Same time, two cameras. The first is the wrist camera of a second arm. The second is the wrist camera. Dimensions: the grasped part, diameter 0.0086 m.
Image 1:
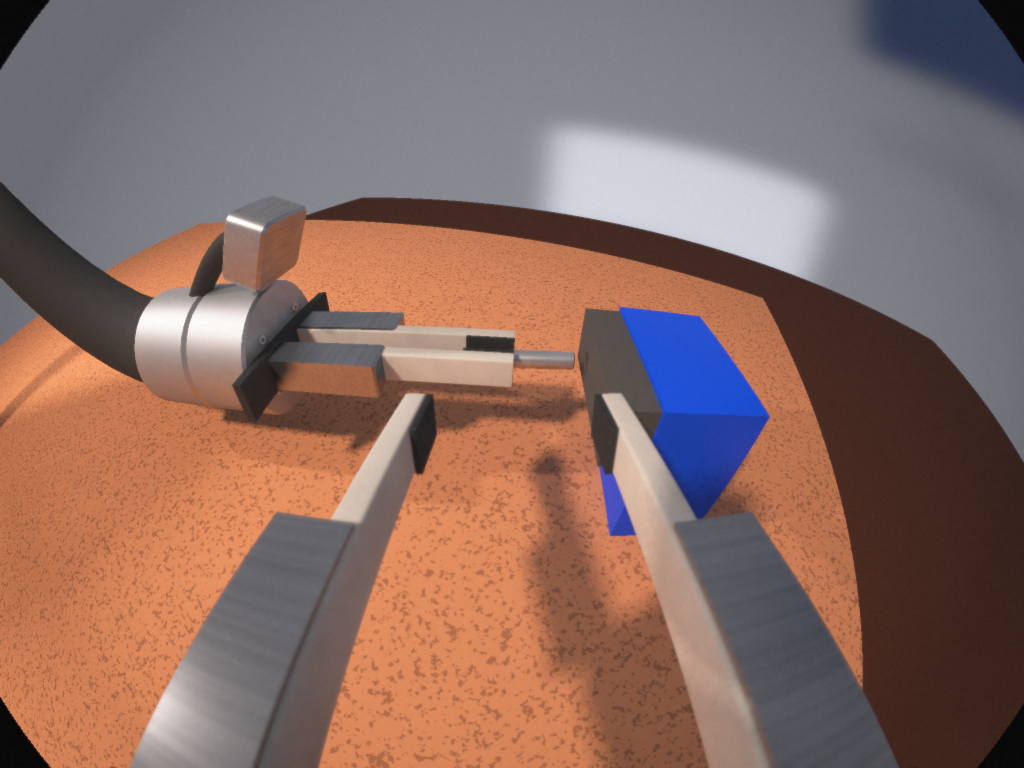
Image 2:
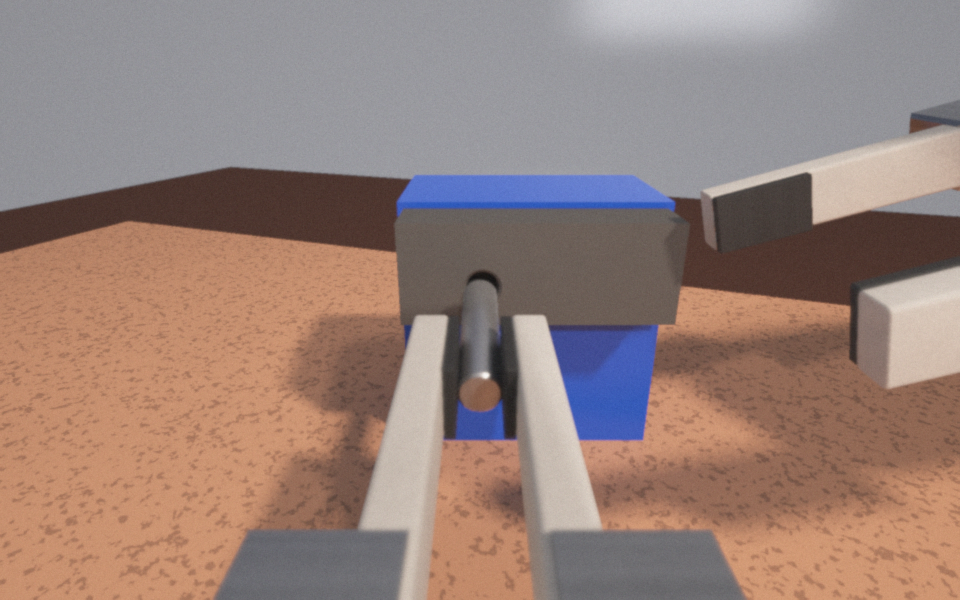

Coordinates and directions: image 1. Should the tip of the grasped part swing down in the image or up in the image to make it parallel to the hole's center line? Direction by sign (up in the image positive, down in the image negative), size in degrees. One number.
-1.8
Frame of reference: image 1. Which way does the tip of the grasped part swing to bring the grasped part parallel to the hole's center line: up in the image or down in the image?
Down
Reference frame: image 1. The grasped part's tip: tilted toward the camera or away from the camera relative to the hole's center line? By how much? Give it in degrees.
Toward, 1.3°
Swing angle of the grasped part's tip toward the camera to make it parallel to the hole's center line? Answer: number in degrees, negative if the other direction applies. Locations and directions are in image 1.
-1.3
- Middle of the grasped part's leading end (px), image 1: x=573, y=360
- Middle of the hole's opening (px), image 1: x=586, y=363
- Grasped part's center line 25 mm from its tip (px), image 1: x=520, y=359
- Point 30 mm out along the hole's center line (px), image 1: x=522, y=359
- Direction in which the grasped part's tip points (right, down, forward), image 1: [1.00, 0.03, -0.02]
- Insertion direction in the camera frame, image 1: [1.00, 0.06, 0.01]
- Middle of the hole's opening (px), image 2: x=482, y=288
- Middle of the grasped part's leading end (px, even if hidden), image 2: x=480, y=294
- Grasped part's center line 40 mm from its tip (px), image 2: x=479, y=378
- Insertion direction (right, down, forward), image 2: [0.00, -0.38, 0.93]
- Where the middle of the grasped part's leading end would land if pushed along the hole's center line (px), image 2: x=480, y=286
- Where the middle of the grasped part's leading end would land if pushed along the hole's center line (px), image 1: x=585, y=361
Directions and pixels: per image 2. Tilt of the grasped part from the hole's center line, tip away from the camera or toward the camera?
Toward
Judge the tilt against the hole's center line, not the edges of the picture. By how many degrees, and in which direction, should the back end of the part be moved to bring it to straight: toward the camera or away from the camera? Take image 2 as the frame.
2.2°, toward the camera
